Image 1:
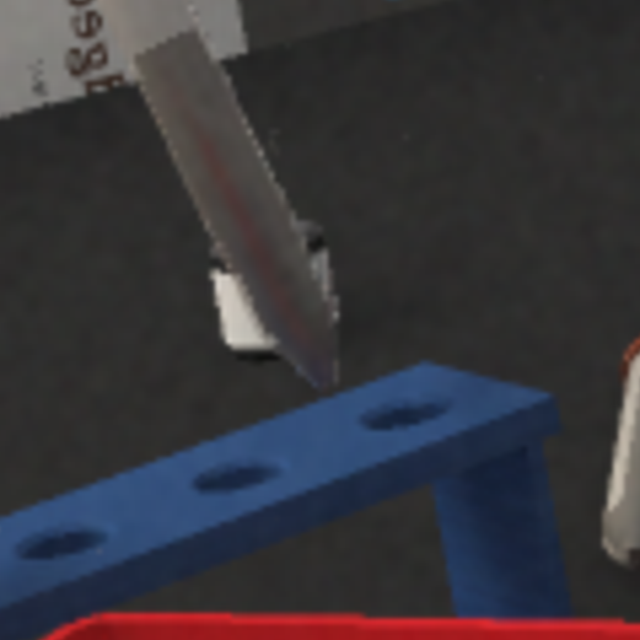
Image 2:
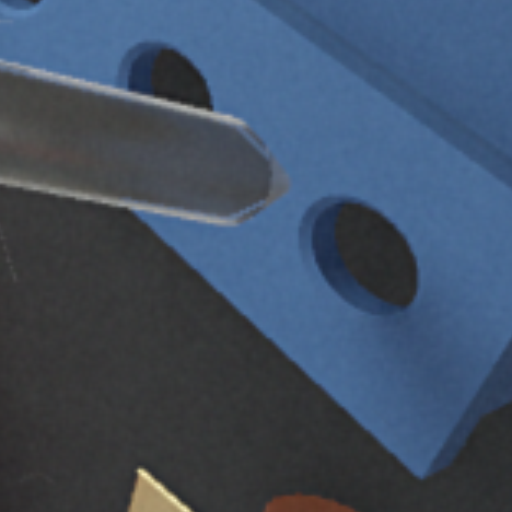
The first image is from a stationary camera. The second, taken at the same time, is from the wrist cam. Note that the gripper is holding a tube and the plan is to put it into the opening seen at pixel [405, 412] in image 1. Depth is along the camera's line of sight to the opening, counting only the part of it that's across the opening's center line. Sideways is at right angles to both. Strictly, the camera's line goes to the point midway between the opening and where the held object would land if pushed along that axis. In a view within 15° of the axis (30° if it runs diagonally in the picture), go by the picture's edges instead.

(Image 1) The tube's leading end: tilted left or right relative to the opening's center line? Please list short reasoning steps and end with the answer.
Leading end at [329, 385]
50 mm back along its center line: [195, 109]
If it were straight, that would be at [273, 89]
The difference has a component of 81.0 px left
At about 6.31 px/mm, that's 81.0 / 6.31 = 12.8 mm
Its back end leans asin(12.8 / 50) = 15° that way, so its leading end points right
Answer: right
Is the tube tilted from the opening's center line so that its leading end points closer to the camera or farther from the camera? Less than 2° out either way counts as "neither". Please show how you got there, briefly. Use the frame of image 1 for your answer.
If it were straight, the tube would be seen about 74° from end-on
It's seen about 85° from end-on
Its back end leans 85 - 74 = 11° farther from the camera, so its leading end points closer to the camera
Answer: closer
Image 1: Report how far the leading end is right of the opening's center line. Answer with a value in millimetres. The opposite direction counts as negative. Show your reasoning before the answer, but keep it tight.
Leading end at [329, 385], opening at [405, 412]
Gap along the axis ≈ 6.9 mm
Pushed straight in, it lands at [336, 425]
Its miss has a component of 69.7 px left
Scale that way ≈ 6.23 px/mm
Offset = 69.7 / 6.23 = 11.2 mm
Answer: -11.2
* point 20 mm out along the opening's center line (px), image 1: [383, 295]
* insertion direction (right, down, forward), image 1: [0.15, 0.98, 0.15]
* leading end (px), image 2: [278, 181]
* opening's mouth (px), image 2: [358, 260]
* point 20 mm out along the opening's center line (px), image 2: [259, 296]
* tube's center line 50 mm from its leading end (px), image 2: [12, 124]
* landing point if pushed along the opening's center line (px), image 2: [311, 171]
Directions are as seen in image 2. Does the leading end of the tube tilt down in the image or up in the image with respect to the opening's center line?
down
